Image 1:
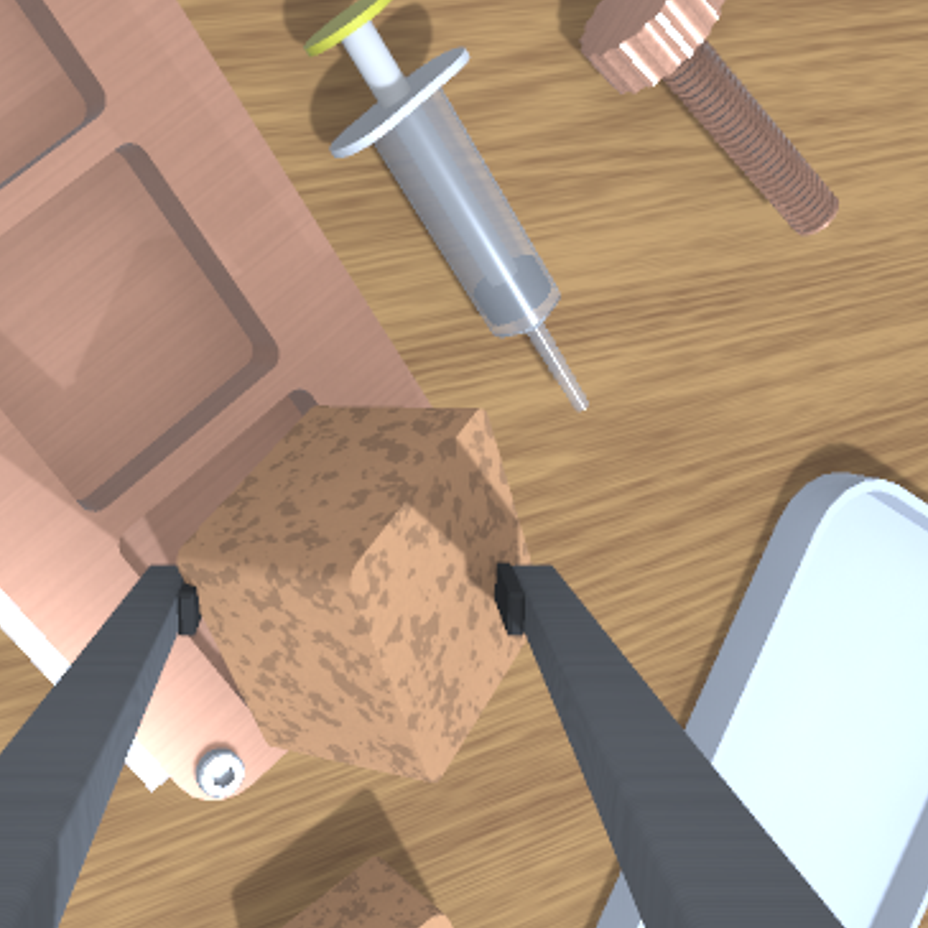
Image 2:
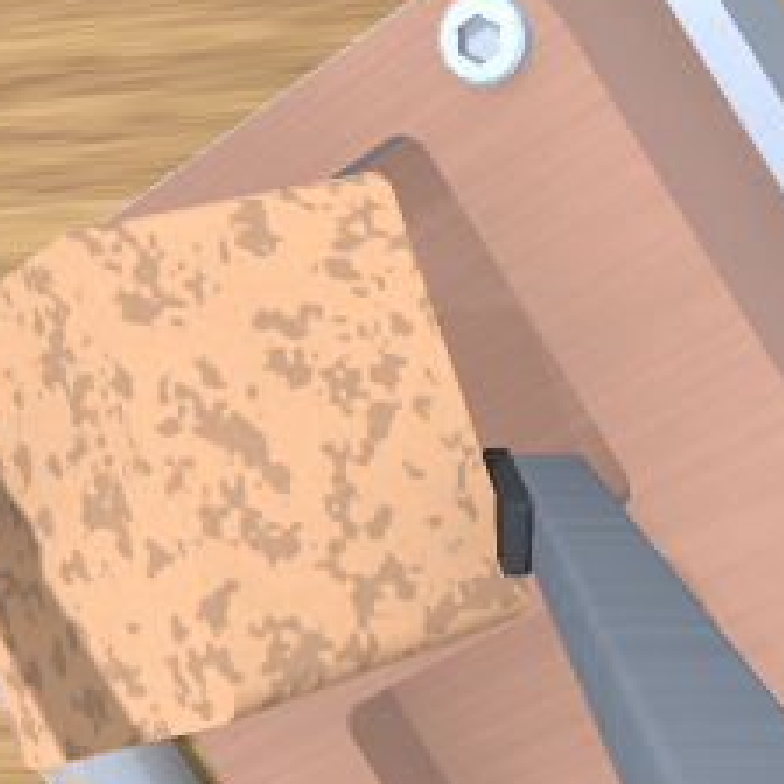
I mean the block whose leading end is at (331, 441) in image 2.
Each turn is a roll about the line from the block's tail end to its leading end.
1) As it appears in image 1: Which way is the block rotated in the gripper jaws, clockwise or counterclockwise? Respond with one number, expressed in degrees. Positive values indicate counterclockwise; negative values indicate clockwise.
32
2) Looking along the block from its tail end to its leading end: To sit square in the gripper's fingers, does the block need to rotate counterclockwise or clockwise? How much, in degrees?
Clockwise, 32°
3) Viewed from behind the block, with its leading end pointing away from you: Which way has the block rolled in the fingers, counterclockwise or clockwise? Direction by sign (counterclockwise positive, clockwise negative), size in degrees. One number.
32
